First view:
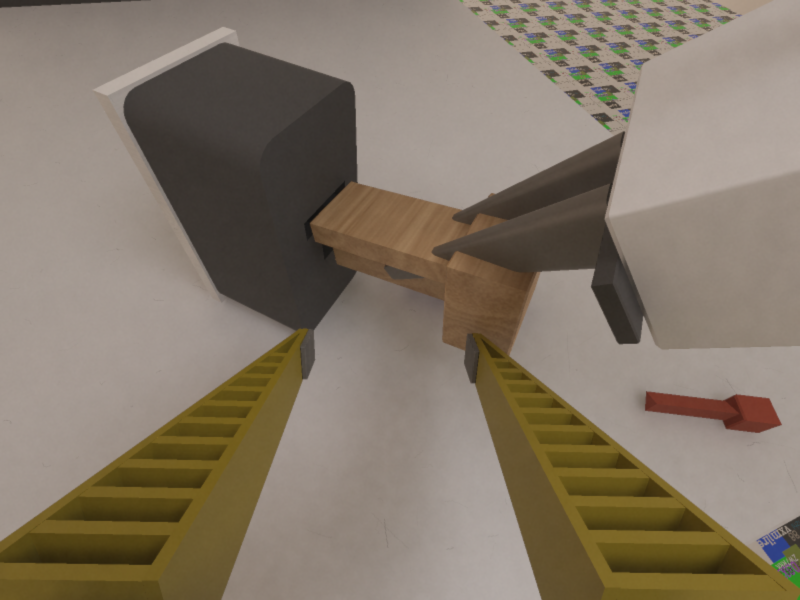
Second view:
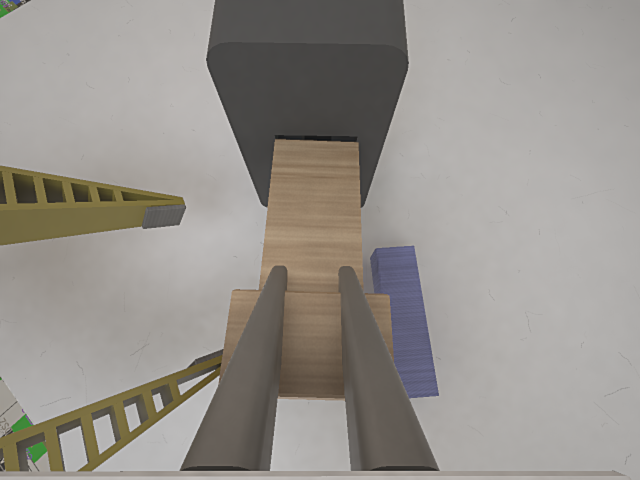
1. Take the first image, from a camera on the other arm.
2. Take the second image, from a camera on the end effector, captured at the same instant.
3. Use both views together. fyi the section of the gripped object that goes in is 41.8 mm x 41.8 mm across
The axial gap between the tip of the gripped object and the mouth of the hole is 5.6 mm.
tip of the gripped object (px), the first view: [336, 229]
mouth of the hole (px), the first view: [328, 228]
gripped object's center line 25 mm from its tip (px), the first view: [372, 241]
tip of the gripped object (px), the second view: [316, 165]
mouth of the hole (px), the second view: [316, 158]
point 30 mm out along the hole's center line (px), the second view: [315, 206]
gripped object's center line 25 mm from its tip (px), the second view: [314, 203]
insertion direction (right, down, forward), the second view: [0.01, -0.95, 0.31]
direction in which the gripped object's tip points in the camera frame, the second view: [0.02, -0.90, 0.44]
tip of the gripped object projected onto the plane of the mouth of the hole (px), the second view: [316, 156]
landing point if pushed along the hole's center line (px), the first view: [328, 226]
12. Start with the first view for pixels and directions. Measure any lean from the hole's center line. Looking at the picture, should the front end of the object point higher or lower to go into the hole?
higher
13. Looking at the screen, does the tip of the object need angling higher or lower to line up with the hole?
Higher
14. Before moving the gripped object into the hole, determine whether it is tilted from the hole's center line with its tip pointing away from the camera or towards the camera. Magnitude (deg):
7 degrees away
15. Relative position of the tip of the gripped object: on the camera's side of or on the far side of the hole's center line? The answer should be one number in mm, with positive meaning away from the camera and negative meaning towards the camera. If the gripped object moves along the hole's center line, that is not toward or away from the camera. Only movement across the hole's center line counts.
-1
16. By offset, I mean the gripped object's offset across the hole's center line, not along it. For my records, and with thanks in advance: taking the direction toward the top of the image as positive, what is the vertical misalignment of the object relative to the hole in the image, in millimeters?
+1 mm
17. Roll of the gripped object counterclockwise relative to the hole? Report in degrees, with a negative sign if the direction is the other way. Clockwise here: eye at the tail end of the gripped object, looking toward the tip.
-1
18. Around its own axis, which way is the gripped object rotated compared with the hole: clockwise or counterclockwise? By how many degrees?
1 degree clockwise
